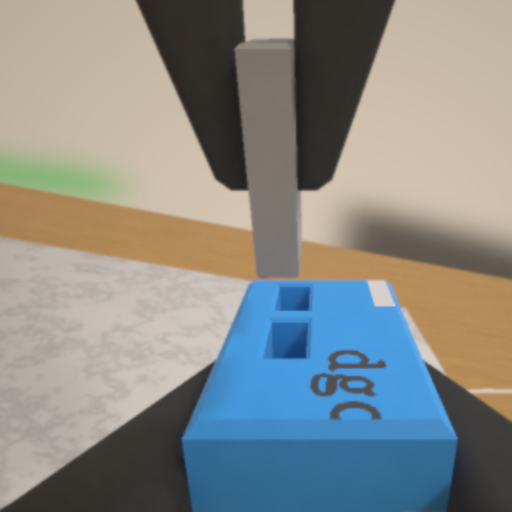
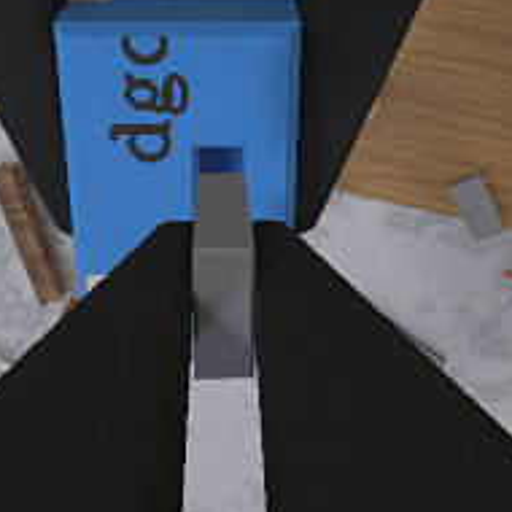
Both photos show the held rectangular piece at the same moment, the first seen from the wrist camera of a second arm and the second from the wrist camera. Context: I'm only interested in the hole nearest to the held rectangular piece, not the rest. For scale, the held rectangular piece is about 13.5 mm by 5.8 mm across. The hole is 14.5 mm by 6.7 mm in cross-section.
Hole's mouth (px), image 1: (287, 336)
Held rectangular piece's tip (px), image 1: (281, 257)
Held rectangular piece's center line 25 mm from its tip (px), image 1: (269, 65)
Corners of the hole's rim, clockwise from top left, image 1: (271, 318), (308, 318), (305, 356), (262, 356)
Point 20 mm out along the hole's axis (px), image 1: (283, 216)
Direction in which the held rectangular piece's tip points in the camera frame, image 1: [0.01, 0.83, 0.56]
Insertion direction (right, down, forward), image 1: [0.00, 0.91, 0.40]
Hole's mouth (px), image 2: (220, 194)
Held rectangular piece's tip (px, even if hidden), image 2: (221, 223)
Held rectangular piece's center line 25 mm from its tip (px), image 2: (223, 306)
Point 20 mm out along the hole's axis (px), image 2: (220, 268)
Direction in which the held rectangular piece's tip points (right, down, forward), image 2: [-0.03, -0.25, 0.97]
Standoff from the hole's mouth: 0.015 m
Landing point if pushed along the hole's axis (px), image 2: (221, 174)
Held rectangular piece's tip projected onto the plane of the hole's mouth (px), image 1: (284, 344)
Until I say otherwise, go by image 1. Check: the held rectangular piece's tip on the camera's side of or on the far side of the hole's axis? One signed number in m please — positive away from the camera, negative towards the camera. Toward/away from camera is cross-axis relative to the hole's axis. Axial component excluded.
-0.003
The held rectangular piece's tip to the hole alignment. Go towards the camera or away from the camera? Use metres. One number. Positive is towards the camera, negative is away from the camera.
-0.003
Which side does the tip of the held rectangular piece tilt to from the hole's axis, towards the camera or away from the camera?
Away
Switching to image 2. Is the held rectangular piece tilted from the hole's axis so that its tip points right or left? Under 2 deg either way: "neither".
neither
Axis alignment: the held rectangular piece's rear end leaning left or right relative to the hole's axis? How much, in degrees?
Right, 0.4 deg
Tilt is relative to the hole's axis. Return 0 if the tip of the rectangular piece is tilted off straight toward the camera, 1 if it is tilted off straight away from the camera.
1
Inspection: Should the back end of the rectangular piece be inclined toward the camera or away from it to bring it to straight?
The back end should be inclined 10.1° away from the camera.
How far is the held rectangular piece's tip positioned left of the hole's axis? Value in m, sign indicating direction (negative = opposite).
0.000
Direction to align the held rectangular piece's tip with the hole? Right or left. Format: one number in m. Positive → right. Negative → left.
0.000
